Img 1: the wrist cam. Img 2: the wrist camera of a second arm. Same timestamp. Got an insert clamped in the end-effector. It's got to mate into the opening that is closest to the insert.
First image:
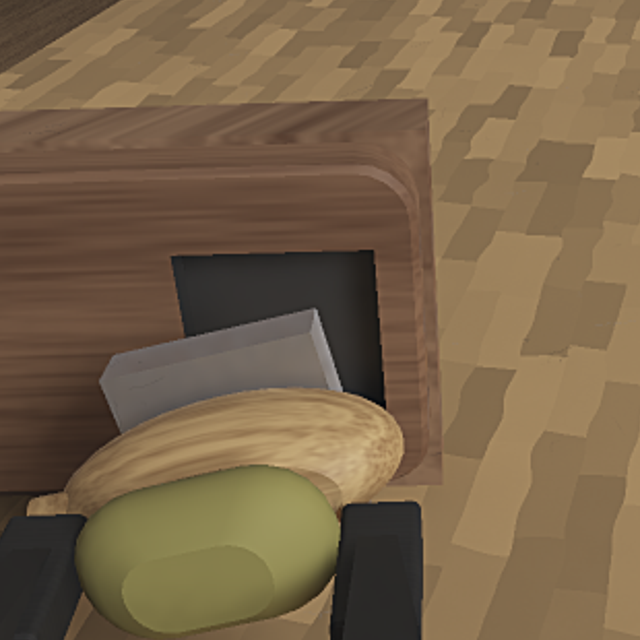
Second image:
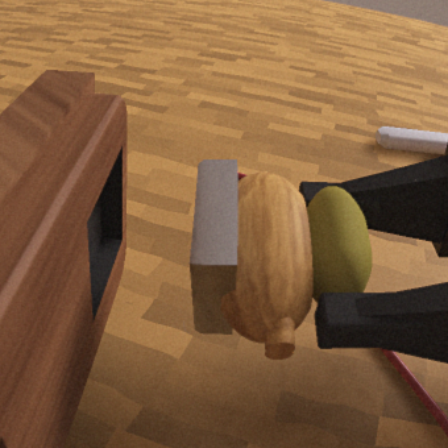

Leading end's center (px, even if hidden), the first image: (248, 415)
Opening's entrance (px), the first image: (283, 338)
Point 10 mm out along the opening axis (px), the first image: (275, 372)
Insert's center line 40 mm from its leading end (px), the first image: (200, 583)
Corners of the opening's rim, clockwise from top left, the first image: (170, 255), (374, 249), (386, 414), (199, 419)
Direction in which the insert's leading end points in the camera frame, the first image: [-0.02, -0.41, 0.91]
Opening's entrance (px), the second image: (107, 233)
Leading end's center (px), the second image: (197, 248)
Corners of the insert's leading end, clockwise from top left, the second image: (198, 163), (202, 238), (194, 329), (189, 263)
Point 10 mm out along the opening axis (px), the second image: (146, 238)
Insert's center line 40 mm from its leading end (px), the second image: (358, 247)
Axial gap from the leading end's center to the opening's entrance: 22.9 mm
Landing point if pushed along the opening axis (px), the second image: (105, 235)
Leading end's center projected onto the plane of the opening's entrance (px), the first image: (268, 333)

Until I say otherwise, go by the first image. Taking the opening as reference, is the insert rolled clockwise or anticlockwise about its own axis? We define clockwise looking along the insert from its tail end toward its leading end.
Anticlockwise

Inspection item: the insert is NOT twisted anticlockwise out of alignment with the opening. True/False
False

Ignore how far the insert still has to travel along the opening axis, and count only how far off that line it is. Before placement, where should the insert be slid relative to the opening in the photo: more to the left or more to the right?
It should be slid more to the right.

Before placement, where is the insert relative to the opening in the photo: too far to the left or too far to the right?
It's too far to the left.

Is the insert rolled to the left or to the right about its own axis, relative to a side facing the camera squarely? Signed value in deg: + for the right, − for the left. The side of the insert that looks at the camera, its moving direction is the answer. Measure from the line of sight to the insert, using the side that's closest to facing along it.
-32

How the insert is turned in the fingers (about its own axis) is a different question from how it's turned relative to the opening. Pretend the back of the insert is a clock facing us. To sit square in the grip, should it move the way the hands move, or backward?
It should move the way the hands move, 12°.

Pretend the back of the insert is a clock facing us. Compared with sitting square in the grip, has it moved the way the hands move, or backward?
It has moved backward, 12°.

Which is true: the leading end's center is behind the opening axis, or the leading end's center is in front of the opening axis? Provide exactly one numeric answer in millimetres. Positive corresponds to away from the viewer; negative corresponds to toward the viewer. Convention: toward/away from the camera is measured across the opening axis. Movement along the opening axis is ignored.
-0.2

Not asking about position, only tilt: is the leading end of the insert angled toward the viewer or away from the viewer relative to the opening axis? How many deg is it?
Away, 7°

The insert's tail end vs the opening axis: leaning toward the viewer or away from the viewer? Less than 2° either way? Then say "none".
Toward

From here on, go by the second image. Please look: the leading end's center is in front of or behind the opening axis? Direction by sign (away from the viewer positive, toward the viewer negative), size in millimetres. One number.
-2.4

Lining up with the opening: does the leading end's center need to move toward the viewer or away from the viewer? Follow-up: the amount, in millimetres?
Away, 2.4 mm

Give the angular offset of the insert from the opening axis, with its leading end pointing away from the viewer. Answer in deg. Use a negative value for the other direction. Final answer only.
4
